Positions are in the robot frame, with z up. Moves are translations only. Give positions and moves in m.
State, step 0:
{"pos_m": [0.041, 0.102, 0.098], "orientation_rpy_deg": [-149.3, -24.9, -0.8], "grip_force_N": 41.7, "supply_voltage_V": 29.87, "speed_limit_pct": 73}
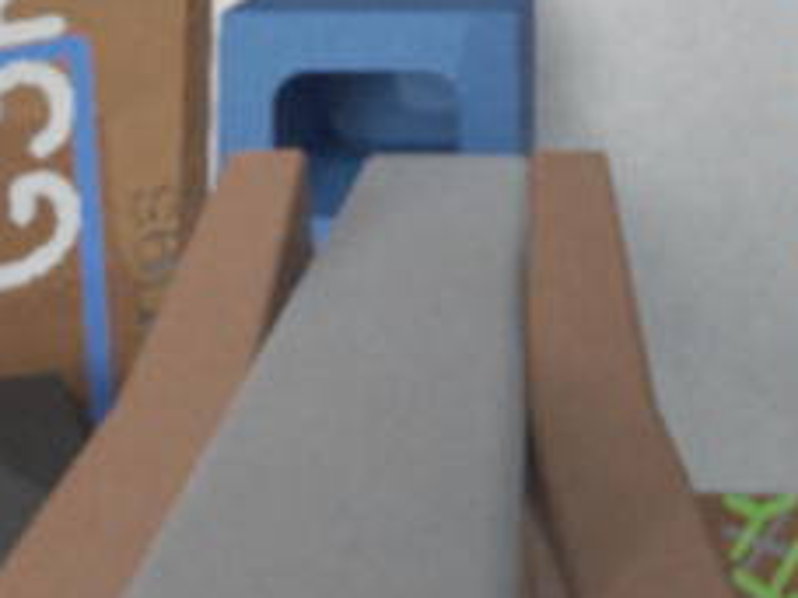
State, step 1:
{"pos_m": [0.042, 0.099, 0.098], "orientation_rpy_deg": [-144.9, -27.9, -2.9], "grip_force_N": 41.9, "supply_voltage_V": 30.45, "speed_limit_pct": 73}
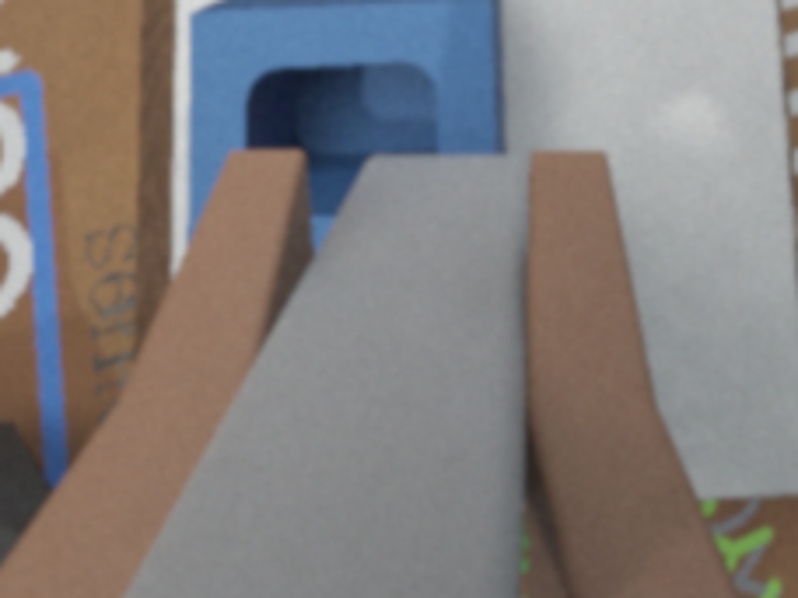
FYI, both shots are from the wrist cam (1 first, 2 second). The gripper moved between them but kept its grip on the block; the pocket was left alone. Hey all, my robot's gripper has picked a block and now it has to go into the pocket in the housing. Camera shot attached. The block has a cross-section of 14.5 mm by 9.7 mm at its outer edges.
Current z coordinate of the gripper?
0.098
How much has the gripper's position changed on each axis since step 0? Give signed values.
[0.001, -0.003, 0.000]
